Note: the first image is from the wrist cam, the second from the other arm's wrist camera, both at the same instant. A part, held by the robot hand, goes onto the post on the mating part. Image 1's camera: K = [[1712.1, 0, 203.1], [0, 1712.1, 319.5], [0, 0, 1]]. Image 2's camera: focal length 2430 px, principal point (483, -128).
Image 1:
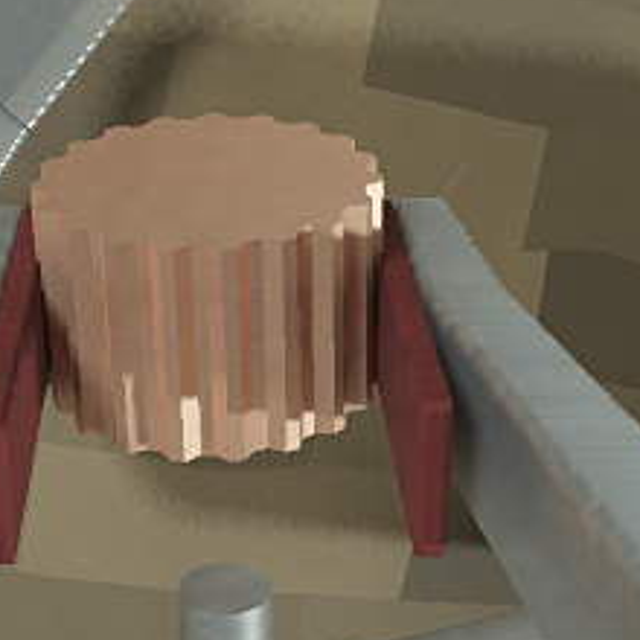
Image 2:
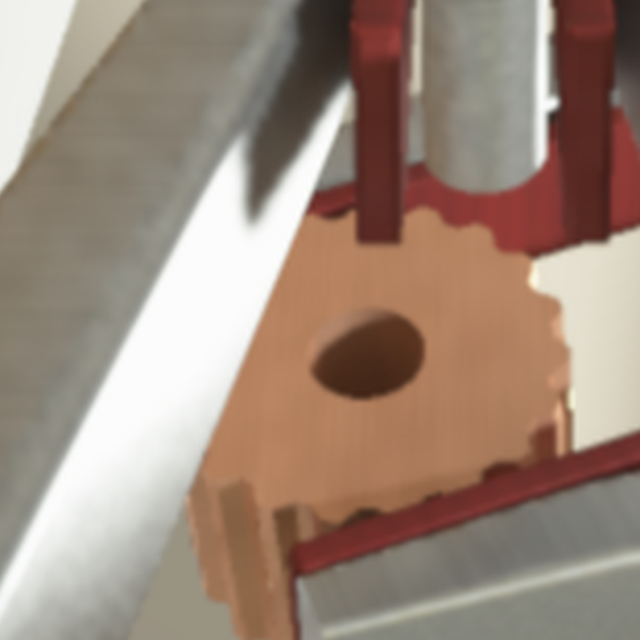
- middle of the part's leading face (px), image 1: (214, 373)
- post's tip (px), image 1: (224, 588)
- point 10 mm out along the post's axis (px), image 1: (223, 477)
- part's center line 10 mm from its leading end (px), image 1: (209, 260)
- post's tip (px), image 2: (483, 151)
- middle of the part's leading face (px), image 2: (366, 353)
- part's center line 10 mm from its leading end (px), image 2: (377, 452)
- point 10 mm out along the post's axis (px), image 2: (483, 267)
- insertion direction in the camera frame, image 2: [0.00, -0.81, -0.58]
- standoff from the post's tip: 0.015 m
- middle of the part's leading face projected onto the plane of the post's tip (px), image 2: (359, 180)
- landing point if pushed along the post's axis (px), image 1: (217, 535)
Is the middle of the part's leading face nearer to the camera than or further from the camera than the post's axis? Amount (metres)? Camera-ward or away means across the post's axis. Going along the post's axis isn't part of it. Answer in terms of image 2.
0.002 m nearer
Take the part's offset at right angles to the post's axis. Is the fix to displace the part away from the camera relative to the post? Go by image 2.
Yes
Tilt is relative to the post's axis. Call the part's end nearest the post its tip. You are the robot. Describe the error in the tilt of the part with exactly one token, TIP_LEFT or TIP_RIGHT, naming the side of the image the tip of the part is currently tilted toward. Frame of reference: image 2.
TIP_LEFT
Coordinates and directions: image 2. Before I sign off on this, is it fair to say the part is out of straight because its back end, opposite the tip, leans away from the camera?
Yes
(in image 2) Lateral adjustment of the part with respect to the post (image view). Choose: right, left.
Right
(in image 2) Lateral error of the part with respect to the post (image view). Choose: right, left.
Left
